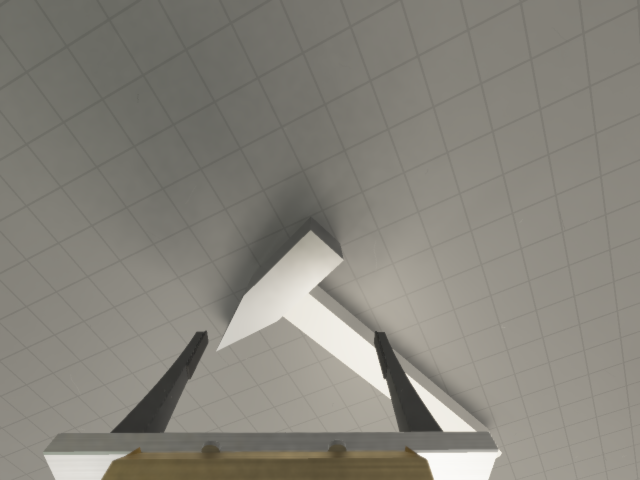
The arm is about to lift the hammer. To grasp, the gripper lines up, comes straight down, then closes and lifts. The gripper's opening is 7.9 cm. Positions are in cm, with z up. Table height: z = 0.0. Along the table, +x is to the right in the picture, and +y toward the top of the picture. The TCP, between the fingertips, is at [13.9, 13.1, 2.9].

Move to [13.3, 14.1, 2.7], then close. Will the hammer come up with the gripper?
No.
